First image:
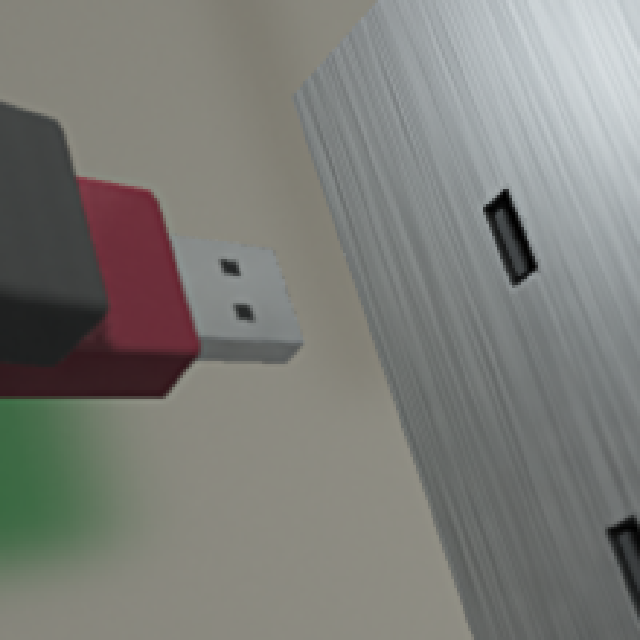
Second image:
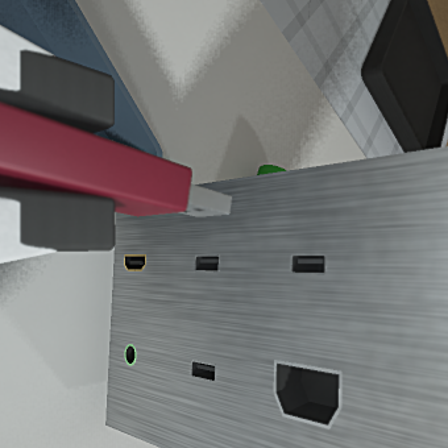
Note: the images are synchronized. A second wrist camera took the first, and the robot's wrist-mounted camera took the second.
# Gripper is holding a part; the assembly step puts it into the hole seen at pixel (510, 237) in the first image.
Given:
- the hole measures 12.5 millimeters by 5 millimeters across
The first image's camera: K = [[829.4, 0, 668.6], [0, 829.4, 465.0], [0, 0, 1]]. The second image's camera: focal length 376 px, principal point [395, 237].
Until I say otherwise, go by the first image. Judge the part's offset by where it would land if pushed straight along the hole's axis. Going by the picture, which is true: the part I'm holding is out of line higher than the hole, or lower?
lower
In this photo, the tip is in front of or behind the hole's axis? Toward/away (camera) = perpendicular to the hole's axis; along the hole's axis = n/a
Behind
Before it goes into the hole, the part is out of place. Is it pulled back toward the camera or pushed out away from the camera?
Pushed out
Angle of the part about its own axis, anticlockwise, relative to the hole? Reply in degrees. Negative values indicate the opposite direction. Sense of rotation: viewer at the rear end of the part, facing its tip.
0
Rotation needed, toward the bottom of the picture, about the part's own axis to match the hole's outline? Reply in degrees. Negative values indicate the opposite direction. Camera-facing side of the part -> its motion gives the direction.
0
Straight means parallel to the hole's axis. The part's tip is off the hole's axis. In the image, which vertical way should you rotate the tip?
Down
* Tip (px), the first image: [281, 306]
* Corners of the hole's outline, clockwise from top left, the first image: [482, 208], [507, 186], [539, 268], [512, 289]
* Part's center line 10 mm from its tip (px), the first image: [183, 297]
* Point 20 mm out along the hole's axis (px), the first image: [386, 197]
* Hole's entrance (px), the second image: [308, 264]
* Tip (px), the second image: [215, 207]
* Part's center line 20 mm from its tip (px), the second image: [124, 182]
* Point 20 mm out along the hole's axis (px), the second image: [252, 264]
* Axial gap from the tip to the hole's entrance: 26 mm
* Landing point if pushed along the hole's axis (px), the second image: [292, 217]
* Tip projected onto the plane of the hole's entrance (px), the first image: [455, 335]
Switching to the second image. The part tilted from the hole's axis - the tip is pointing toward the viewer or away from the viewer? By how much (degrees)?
1° toward
